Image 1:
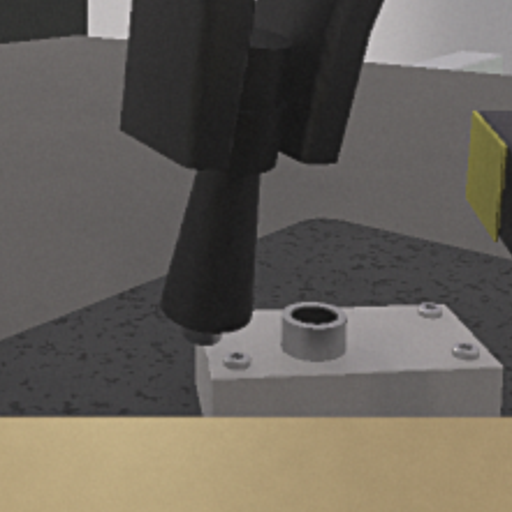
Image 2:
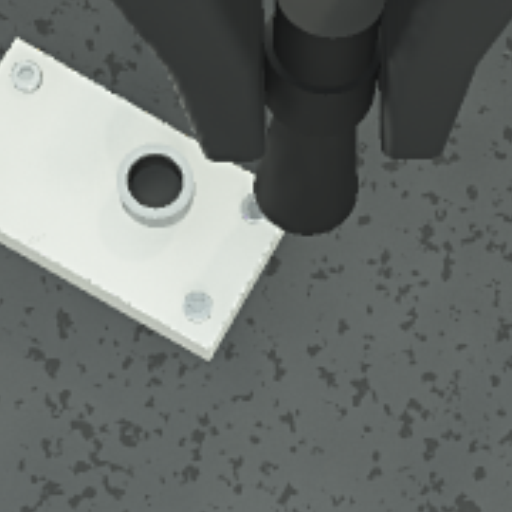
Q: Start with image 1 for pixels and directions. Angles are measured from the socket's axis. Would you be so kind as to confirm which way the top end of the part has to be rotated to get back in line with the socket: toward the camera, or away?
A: Away
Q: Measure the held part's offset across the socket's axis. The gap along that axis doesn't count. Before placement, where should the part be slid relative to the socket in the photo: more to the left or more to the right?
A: It should be slid more to the right.
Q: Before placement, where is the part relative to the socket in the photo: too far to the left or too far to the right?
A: It's too far to the left.
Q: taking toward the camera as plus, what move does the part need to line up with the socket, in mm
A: -13.3 mm
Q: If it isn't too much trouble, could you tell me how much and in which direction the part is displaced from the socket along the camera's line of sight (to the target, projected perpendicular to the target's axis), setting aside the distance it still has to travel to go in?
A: 13.3 mm toward the camera
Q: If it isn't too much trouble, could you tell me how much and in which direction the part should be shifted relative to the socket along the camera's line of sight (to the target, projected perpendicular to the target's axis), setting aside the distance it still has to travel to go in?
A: 13.3 mm away from the camera
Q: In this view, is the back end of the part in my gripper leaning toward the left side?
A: No
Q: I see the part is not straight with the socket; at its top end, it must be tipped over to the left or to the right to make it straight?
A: It must be tipped to the left.
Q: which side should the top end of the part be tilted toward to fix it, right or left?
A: left
